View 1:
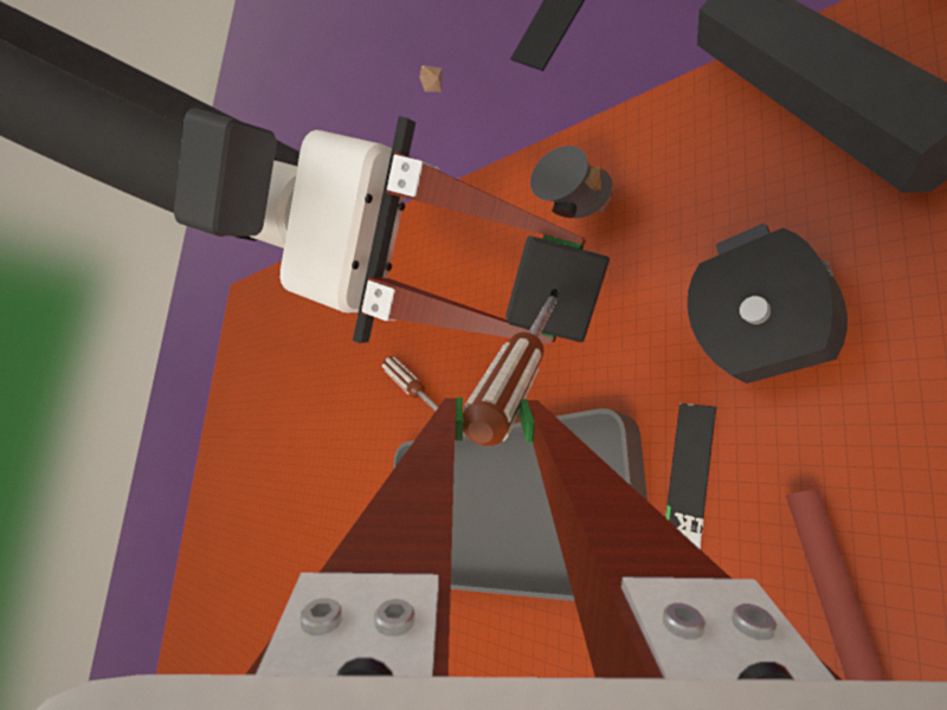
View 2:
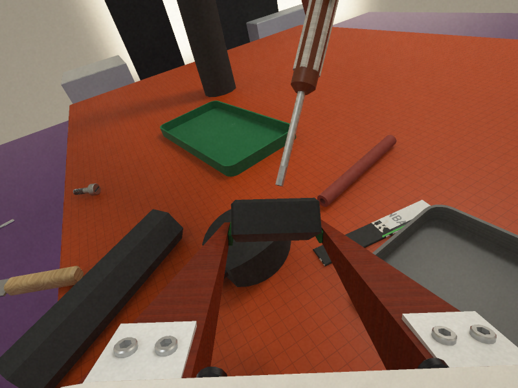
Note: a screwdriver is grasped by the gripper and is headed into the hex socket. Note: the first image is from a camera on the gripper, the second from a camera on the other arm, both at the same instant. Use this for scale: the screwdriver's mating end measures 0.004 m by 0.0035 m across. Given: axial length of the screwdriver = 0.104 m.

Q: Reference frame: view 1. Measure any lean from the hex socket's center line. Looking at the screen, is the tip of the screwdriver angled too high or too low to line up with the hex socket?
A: Too high
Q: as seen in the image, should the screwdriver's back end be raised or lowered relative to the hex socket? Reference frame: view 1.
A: it should be raised.
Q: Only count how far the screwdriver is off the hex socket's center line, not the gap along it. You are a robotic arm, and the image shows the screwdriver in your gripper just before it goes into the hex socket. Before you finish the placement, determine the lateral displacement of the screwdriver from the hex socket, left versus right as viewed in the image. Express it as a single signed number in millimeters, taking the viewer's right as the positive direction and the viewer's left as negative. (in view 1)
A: -2.7 mm
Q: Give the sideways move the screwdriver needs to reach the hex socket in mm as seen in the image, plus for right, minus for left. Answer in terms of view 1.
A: +2.7 mm
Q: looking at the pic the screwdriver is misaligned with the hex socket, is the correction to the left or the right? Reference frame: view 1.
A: to the right
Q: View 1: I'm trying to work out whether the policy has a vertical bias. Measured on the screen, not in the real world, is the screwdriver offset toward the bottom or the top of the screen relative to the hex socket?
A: Bottom
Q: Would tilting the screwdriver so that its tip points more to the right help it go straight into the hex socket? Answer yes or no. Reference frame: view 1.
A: no
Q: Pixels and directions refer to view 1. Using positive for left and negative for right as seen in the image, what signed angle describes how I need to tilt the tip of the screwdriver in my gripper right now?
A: 19°
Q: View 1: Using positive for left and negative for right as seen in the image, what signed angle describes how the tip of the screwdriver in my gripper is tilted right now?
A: -19°
